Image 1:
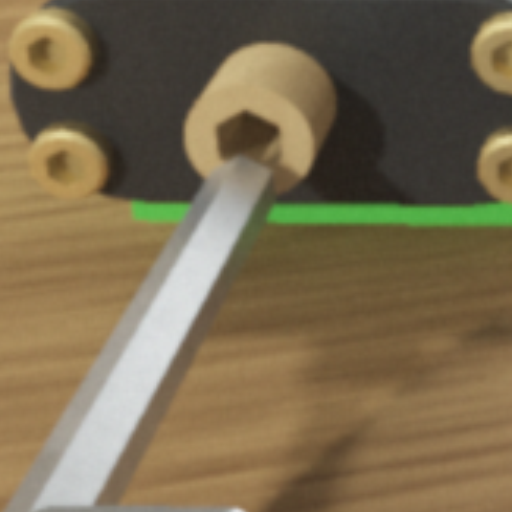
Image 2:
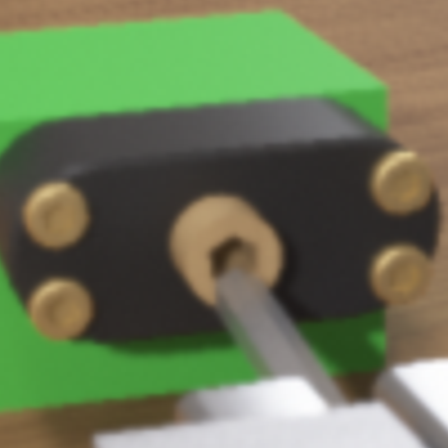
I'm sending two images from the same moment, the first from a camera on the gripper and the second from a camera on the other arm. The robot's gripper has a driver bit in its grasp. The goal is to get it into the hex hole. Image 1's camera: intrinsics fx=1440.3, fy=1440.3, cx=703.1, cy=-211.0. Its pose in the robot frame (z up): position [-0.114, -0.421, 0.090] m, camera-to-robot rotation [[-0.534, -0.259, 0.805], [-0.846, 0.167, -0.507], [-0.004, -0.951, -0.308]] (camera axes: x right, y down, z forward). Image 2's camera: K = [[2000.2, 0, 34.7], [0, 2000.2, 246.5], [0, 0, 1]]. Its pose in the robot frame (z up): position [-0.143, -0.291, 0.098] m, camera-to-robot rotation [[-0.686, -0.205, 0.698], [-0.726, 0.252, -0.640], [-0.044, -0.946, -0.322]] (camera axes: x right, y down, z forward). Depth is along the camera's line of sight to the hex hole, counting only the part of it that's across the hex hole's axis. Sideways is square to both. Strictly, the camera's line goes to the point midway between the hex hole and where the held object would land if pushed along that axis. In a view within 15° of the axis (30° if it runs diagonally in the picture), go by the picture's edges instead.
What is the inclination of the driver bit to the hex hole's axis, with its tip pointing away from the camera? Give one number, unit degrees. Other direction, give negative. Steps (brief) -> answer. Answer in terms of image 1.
If it were straight, the driver bit would be seen about 38° from end-on
It's seen about 40° from end-on
Its tail end leans 40 - 38 = 2° away from the camera, so its tip points toward the camera
=> -2
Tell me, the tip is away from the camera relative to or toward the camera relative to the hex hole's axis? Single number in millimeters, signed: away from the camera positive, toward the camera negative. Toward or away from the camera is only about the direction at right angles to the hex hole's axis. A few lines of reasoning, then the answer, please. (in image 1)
Image 1: tip at (246, 182), hex hole at (249, 142)
Image 2: tip at (236, 290), hex hole at (233, 261)
Let g be the gap along the axis, d the offset away from image 1's camera, and s the offset to the right in image 1
s ≈ 1.4 mm
In image 1 it looks 2.8 mm out along the axis: 0.59 g + 0.81 d - 0.01 s = 2.8
In image 2 it looks -1.8 mm across the axis (right is positive): -0.92 d + 0.38 s = -1.8
Solving: g = 1.3 mm, d = 2.5 mm
=> 2.5
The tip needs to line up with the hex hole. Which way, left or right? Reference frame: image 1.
Left
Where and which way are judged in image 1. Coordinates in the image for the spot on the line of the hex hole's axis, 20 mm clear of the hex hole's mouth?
(154, 300)
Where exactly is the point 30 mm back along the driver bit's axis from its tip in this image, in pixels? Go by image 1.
(81, 474)
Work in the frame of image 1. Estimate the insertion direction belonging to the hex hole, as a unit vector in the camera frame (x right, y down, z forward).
[0.03, -0.31, 0.95]
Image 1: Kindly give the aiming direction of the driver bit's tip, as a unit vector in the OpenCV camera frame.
[0.04, -0.35, 0.94]
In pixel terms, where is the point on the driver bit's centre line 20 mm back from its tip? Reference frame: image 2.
(285, 366)
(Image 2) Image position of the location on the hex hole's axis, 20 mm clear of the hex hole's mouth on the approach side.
(286, 325)
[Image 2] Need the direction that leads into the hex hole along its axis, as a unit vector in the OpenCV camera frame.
[-0.17, -0.31, 0.94]
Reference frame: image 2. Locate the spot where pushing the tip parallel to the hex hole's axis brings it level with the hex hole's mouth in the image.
(232, 287)
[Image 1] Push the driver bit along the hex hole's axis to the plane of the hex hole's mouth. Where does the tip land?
(251, 173)
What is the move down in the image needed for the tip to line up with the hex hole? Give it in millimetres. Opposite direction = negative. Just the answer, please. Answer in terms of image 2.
-3.0
